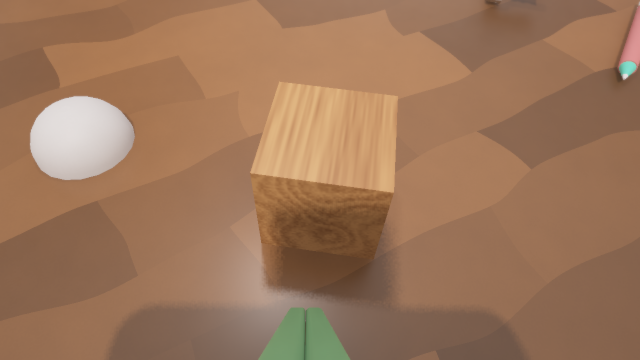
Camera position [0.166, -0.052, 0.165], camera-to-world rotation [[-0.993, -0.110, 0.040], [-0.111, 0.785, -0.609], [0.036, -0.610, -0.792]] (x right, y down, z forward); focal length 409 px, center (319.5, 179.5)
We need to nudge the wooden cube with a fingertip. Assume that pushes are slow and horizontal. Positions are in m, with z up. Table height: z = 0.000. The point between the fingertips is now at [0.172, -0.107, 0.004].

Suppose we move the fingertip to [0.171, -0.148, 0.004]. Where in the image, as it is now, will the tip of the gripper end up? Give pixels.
[319, 229]

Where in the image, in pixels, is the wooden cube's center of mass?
[327, 172]

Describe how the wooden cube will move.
It slides along with almost no turn.

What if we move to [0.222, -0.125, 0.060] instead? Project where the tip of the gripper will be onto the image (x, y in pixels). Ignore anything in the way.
[158, 180]
